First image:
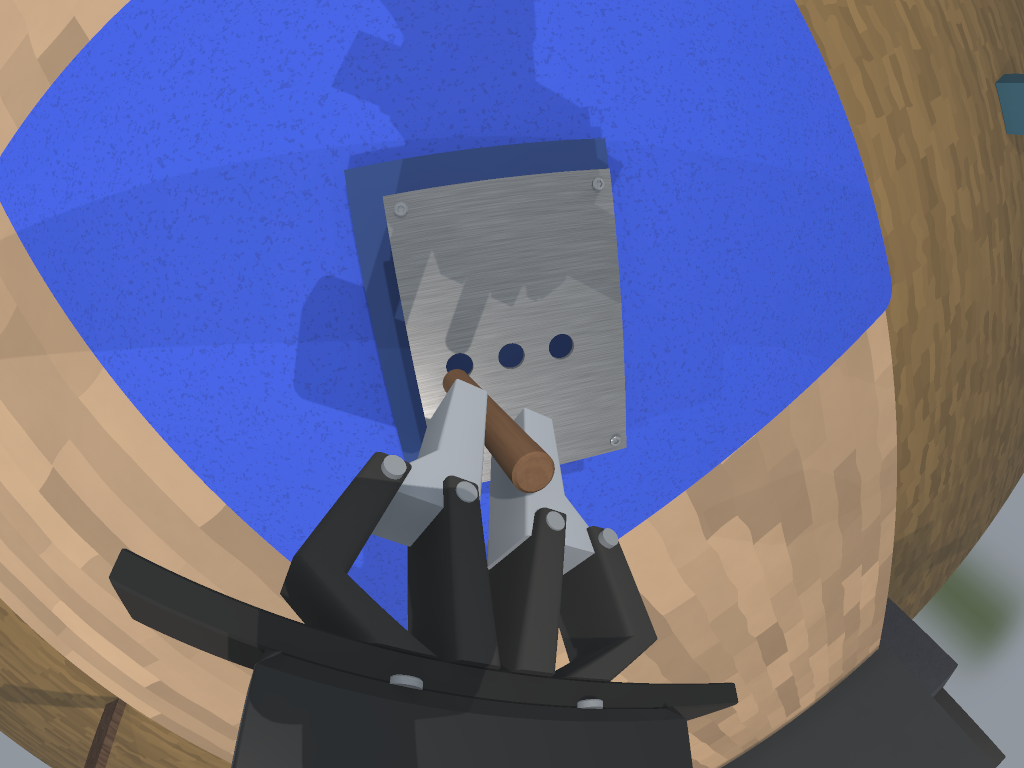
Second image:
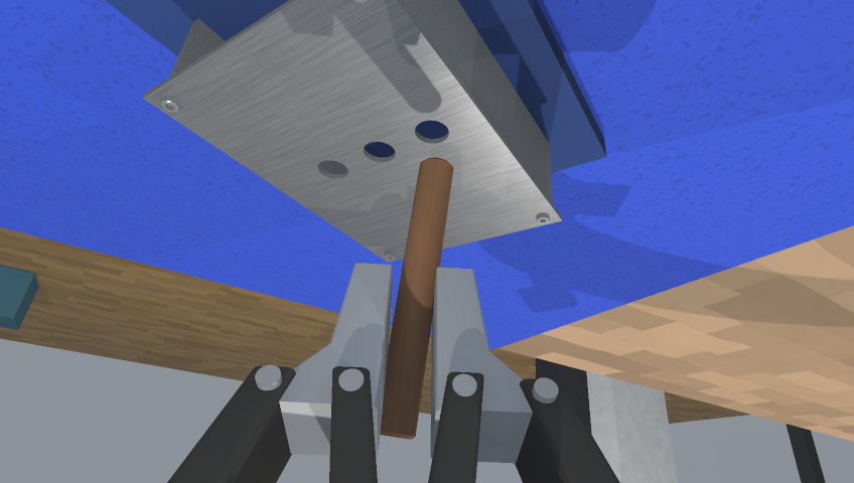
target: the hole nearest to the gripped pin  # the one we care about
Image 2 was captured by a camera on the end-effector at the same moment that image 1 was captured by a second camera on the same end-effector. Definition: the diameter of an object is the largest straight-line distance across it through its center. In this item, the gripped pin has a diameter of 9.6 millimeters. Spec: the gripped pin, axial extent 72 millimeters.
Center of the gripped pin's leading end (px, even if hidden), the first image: (455, 382)
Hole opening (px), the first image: (459, 366)
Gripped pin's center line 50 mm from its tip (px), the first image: (501, 435)
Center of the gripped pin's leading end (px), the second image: (437, 165)
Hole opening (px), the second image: (431, 132)
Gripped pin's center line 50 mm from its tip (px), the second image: (409, 341)
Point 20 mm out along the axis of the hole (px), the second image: (427, 187)
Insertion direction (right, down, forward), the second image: [0.06, -0.88, 0.48]
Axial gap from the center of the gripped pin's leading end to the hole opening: 14 mm
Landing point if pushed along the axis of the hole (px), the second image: (439, 127)
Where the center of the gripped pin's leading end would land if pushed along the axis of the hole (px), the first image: (451, 369)
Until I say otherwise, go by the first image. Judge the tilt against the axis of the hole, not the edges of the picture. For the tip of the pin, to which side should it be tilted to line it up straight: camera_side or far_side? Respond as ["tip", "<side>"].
["tip", "camera_side"]
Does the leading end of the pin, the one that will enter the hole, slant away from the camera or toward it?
away
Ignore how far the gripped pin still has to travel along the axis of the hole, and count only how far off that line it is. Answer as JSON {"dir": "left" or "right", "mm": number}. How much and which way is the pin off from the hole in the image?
{"dir": "left", "mm": 3}
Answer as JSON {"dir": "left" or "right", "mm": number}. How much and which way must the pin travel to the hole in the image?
{"dir": "right", "mm": 3}
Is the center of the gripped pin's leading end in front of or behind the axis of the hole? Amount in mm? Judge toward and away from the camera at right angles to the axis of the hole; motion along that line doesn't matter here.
0 mm
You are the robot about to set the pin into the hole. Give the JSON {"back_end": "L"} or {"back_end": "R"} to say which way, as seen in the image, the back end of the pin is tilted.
{"back_end": "R"}
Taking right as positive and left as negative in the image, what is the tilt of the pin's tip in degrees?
-7.9°
